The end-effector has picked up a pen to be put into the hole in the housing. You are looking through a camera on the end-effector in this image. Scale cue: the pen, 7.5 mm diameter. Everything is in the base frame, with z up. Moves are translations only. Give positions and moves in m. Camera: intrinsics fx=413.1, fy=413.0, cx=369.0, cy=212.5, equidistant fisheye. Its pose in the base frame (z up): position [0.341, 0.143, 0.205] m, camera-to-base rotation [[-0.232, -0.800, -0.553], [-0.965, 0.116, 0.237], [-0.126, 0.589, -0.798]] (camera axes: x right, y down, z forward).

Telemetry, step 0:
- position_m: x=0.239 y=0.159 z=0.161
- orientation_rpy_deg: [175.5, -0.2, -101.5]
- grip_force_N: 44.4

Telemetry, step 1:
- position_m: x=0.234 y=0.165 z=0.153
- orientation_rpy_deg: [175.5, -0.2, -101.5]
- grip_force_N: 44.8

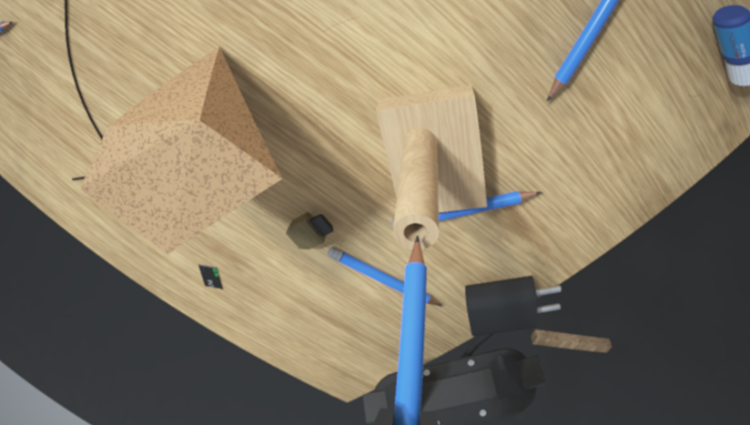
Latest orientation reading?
[175.5, -0.2, -101.5]
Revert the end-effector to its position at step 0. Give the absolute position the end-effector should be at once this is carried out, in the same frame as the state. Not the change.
x=0.239 y=0.159 z=0.161
